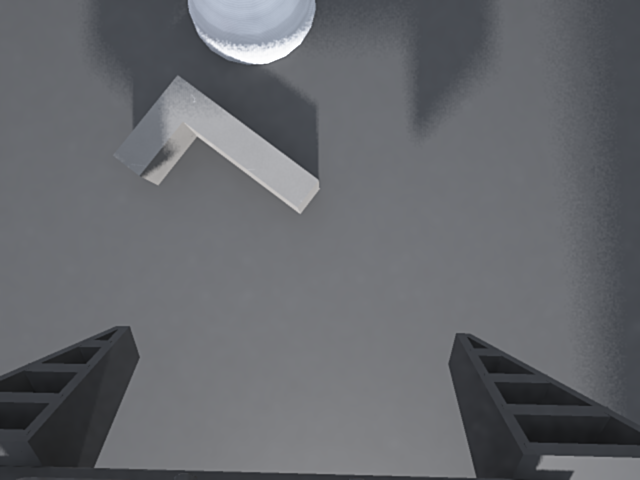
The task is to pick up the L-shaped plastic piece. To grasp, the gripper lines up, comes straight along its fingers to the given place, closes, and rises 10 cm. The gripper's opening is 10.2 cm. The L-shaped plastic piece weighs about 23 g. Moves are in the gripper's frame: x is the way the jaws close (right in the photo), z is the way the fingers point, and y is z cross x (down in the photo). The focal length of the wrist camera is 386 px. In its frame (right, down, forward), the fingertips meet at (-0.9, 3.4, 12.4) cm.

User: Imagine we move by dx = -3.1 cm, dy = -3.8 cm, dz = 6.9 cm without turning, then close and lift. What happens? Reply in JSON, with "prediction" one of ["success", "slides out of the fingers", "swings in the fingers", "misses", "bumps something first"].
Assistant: {"prediction": "success"}

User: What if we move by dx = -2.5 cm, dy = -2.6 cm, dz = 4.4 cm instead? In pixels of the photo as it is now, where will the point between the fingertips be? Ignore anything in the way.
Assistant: (235, 210)

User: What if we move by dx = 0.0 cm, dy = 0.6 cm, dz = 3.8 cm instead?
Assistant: (300, 287)

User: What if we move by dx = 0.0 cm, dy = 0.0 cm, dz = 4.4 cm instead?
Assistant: (301, 267)
